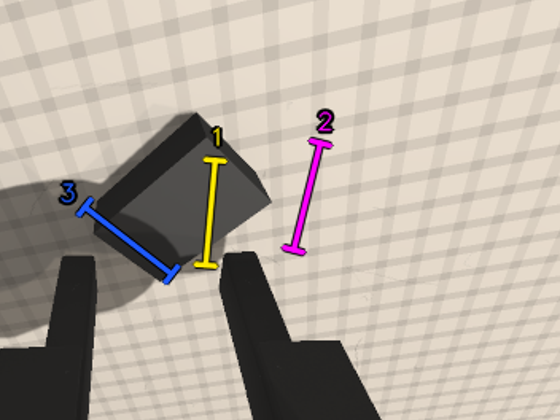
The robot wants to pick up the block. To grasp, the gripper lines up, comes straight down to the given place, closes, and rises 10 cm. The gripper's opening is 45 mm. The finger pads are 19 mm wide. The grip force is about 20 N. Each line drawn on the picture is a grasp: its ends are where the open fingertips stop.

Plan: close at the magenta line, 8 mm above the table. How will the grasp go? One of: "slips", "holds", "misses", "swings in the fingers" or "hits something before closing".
misses
